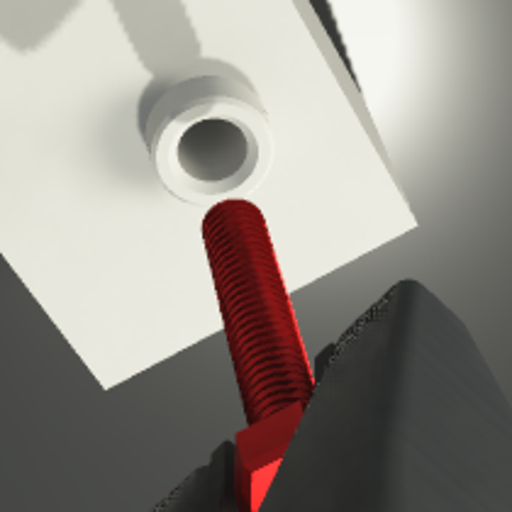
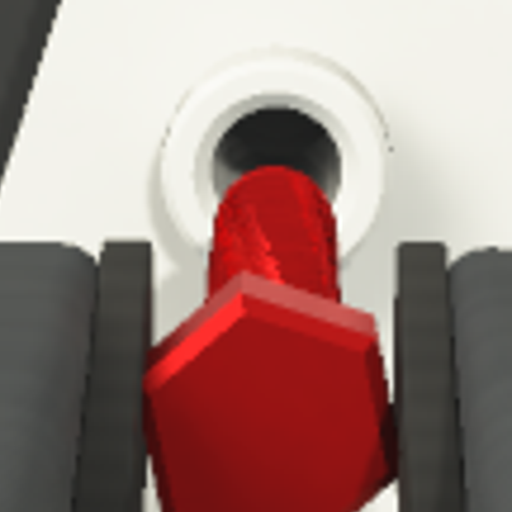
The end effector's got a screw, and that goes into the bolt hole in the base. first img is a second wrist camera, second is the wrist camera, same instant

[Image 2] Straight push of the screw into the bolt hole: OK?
Yes. It's lined up and straight, so slide it straight in.
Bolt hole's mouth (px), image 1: (213, 155)
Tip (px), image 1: (232, 225)
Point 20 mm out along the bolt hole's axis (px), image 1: (250, 291)
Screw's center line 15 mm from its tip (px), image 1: (263, 337)
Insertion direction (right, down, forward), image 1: [-0.19, -0.59, 0.78]
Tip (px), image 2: (275, 225)
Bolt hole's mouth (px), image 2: (276, 174)
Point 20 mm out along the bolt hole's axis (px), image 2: (273, 274)
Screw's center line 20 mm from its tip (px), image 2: (271, 342)
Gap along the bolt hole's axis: 10.9 mm
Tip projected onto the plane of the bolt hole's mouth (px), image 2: (276, 174)
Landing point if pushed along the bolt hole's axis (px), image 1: (213, 154)
